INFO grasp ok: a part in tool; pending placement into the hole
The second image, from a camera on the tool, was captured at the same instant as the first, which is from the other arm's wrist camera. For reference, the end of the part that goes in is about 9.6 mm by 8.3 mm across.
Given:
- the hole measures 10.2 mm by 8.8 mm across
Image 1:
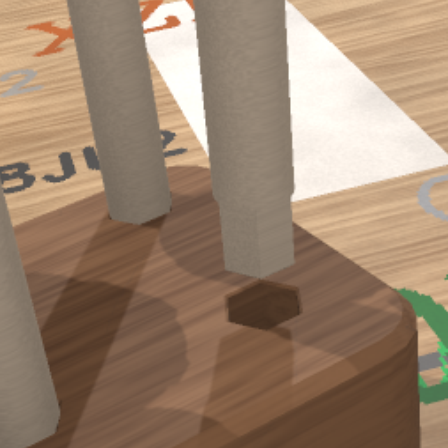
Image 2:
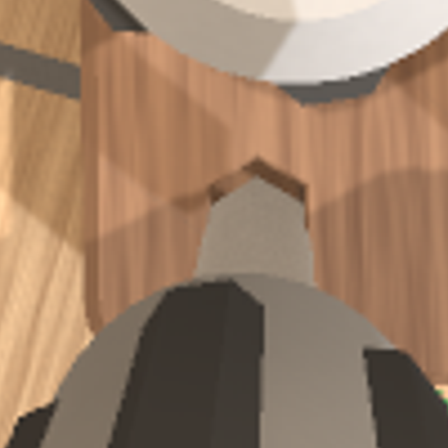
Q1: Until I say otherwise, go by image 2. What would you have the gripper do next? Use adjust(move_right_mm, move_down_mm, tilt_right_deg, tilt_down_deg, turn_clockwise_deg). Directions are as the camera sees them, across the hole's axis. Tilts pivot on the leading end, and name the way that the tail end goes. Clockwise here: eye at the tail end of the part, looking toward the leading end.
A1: adjust(0.2, -0.1, 2, -1, 0)
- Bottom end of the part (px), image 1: (258, 259)
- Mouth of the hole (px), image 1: (262, 304)
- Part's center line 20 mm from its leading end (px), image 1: (247, 113)
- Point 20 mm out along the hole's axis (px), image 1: (246, 164)
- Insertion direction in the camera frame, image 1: [0.14, 0.85, 0.50]
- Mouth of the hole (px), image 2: (257, 216)
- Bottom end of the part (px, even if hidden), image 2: (257, 231)
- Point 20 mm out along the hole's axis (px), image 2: (265, 262)
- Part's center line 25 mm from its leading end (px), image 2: (253, 302)
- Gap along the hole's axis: 6.9 mm
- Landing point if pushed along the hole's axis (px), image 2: (255, 217)
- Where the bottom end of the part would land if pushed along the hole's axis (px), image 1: (264, 304)
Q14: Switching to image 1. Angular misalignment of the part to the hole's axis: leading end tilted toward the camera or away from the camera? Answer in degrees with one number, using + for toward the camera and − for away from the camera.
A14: -2
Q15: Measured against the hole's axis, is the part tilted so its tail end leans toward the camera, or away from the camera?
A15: Toward
